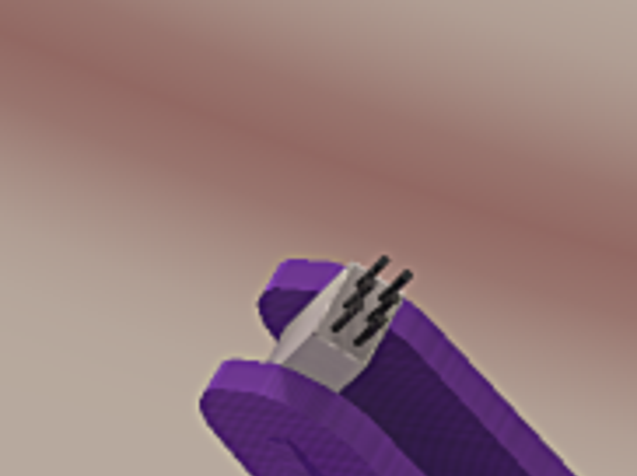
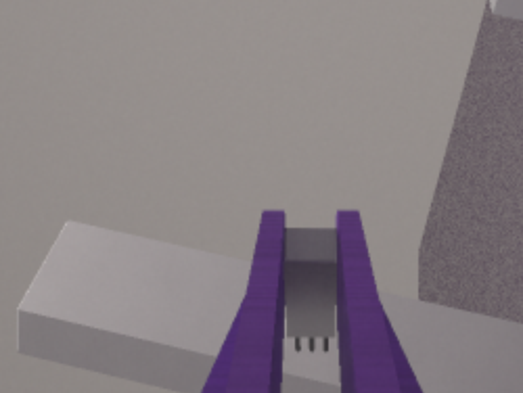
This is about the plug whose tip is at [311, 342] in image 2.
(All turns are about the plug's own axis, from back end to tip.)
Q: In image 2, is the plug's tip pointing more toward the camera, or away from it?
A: away
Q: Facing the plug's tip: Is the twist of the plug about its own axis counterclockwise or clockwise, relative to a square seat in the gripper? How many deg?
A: 1° counterclockwise
